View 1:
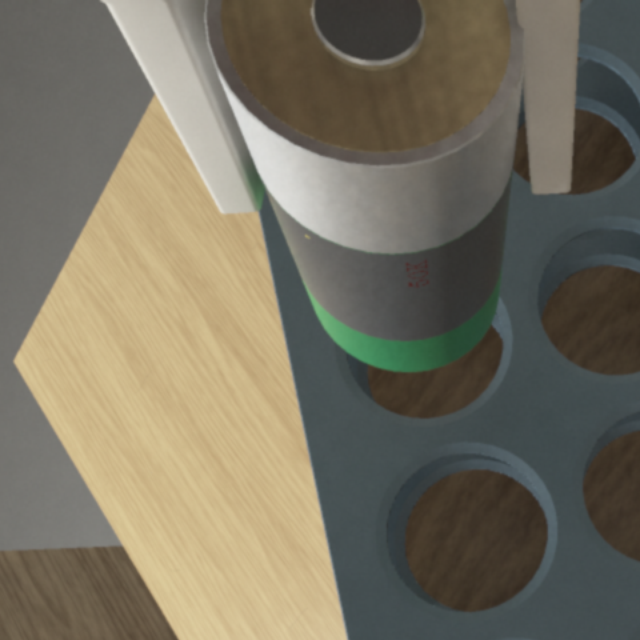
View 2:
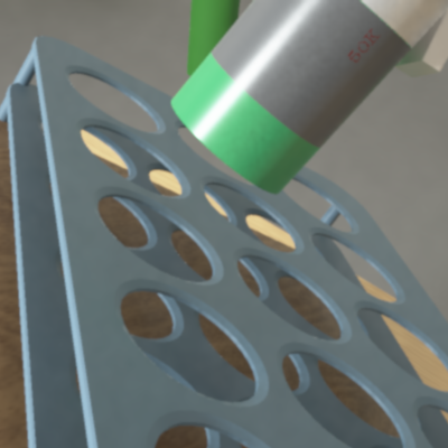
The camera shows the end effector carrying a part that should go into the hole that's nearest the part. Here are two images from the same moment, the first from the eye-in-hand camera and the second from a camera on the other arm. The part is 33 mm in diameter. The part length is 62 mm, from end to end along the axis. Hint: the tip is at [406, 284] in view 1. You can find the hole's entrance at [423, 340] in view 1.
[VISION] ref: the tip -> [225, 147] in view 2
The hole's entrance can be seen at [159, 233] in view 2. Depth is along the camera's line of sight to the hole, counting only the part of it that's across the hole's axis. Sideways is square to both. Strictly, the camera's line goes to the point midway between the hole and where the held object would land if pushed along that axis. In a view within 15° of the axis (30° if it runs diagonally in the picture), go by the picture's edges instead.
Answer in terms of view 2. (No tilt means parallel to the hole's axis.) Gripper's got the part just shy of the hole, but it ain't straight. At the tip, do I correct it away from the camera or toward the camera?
Away
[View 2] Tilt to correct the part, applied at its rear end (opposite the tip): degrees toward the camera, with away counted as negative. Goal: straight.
5°
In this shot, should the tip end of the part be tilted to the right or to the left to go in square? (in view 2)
It should be tilted to the right.
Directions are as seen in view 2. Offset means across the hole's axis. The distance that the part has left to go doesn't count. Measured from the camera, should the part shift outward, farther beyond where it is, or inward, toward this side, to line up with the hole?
Inward
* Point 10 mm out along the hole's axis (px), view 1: [415, 323]
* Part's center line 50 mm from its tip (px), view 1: [380, 94]
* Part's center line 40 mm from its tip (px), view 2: [345, 7]
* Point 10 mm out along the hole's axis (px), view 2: [181, 201]
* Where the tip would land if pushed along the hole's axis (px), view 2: [164, 235]
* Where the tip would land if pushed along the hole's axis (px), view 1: [431, 336]
